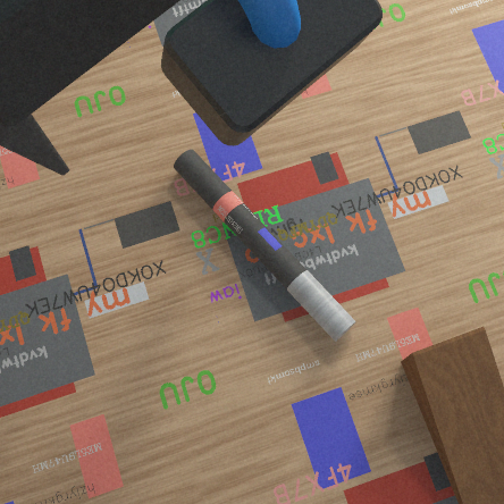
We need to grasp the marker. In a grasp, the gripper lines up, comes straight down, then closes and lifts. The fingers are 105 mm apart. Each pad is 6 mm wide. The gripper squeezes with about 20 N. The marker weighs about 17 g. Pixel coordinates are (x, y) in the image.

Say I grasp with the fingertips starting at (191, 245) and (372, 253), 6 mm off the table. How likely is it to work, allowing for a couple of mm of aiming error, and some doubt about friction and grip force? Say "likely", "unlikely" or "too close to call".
too close to call
